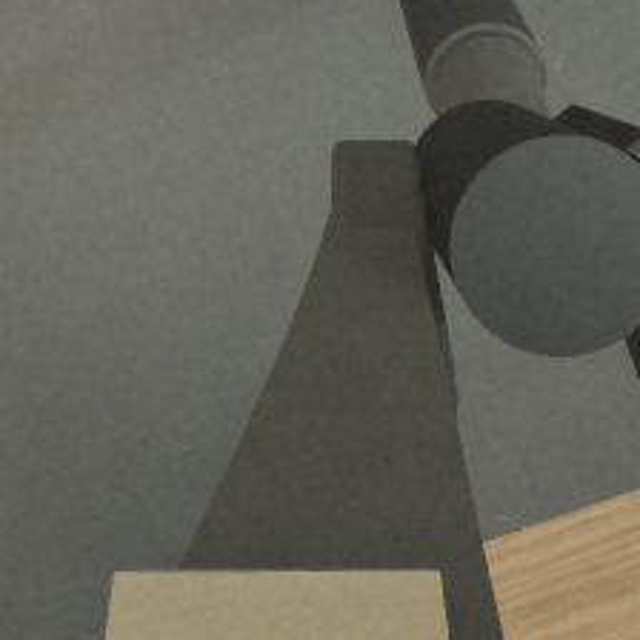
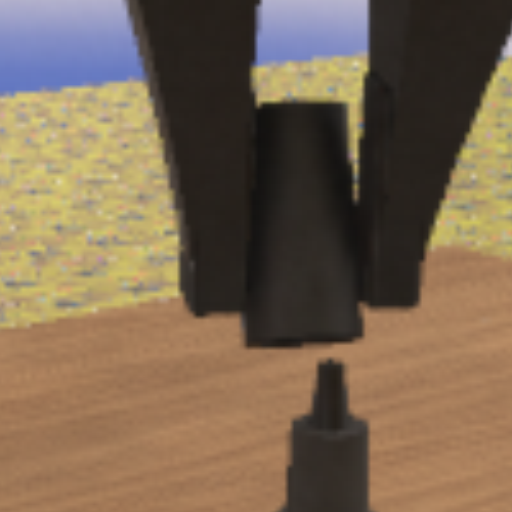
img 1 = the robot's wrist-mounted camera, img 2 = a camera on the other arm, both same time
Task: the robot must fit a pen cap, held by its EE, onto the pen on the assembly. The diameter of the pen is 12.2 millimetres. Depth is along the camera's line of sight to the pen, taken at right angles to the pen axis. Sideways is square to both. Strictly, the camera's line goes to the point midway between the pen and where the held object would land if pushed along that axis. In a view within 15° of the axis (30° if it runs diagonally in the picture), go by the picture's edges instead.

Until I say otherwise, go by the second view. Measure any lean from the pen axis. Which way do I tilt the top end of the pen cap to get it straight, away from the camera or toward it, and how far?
Toward the camera, 20 degrees

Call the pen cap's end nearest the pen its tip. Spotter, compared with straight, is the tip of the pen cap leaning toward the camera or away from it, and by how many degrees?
Toward the camera, 20°

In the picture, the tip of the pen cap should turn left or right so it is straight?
left

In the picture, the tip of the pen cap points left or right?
right

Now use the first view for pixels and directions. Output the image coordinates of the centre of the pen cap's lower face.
[488, 180]

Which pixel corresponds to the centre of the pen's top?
[521, 170]

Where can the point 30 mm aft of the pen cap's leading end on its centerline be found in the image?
[553, 238]

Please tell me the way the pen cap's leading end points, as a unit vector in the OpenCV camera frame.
[0.01, -0.06, 1.00]

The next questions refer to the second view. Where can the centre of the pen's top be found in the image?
[331, 363]

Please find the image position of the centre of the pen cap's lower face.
[303, 343]

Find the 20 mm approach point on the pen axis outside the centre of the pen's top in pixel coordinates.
[335, 224]

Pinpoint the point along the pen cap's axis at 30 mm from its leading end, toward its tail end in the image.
[289, 132]

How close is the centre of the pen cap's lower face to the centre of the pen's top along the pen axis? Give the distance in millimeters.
3.0 mm

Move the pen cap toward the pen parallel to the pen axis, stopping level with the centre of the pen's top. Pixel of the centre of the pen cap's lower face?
[302, 363]

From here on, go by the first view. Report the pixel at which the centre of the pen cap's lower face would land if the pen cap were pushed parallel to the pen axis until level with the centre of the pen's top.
[483, 166]
